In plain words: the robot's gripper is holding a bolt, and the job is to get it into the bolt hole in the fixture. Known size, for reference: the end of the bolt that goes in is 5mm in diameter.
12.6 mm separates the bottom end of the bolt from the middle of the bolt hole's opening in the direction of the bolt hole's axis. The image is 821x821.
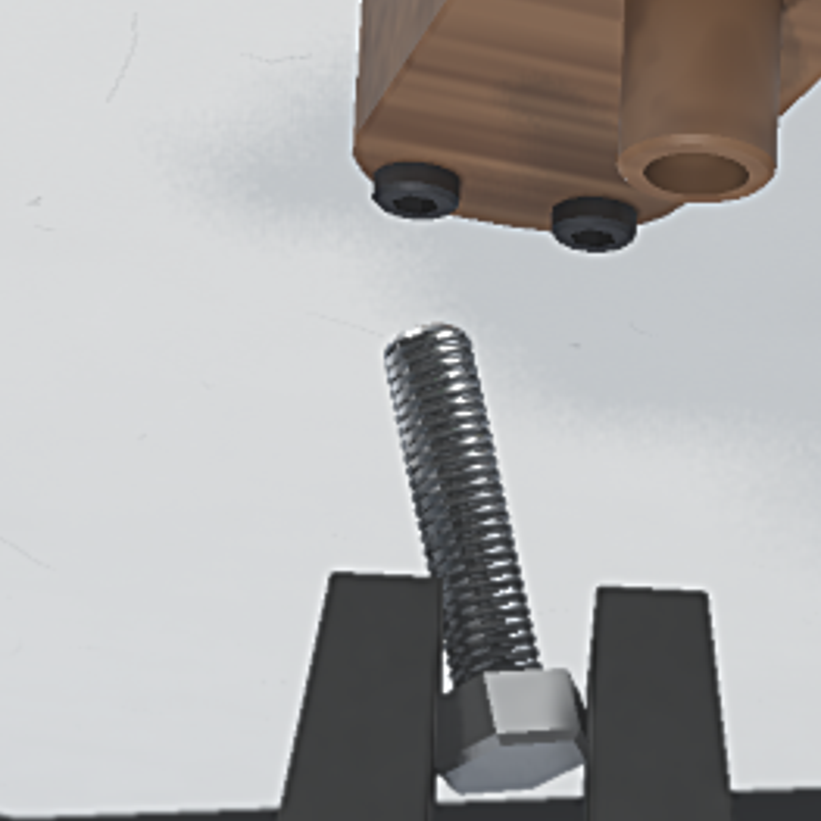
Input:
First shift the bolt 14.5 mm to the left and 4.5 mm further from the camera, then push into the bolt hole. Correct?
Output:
Not yet. That move goes the wrong way. Tilt the bolt's rear end 14° to the left and 10° further from the camera, pivoting on its tip. Shift the bolt 14.5 mm to the right and 4.5 mm further from the camera. Then push it straight in.
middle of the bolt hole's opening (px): (696, 174)
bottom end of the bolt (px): (426, 345)
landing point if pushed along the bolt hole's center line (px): (439, 125)
